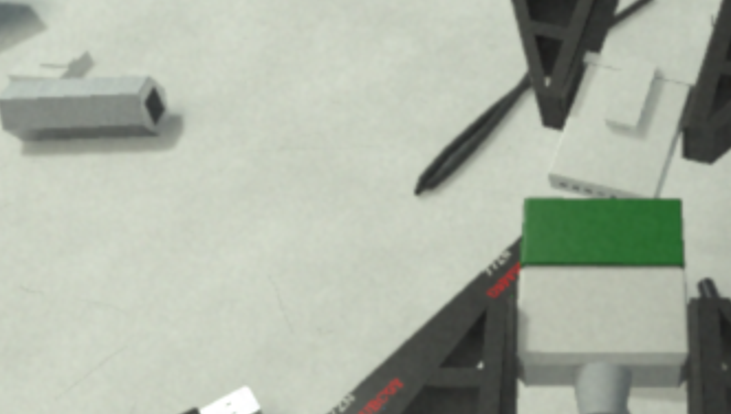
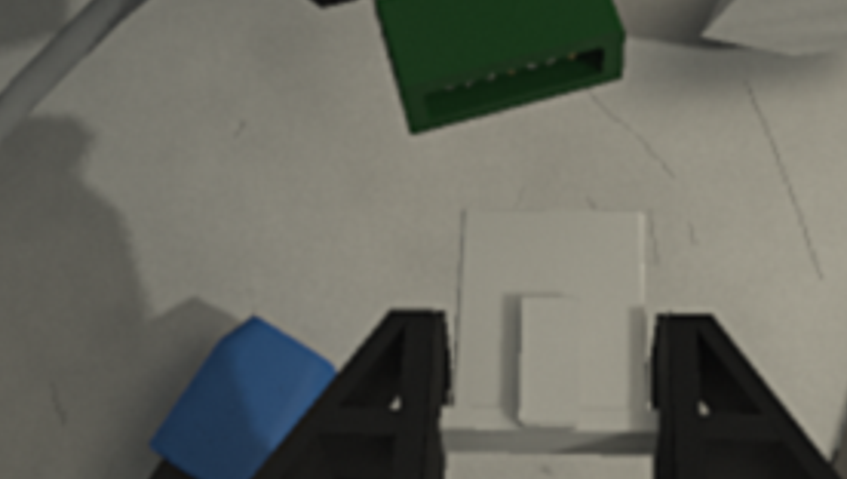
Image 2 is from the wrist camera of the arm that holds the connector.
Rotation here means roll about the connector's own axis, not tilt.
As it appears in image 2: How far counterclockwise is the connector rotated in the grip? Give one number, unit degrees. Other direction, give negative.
0
